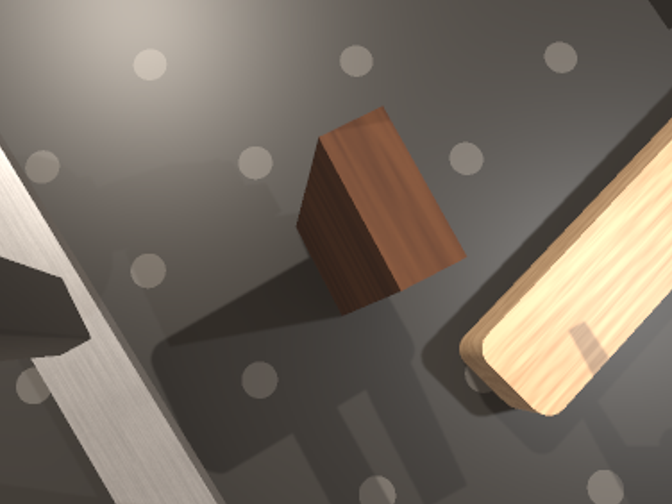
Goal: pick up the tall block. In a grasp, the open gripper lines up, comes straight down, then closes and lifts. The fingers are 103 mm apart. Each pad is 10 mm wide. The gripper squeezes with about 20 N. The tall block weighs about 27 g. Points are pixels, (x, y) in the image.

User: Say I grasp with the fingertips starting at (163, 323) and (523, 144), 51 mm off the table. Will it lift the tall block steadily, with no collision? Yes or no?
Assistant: Yes
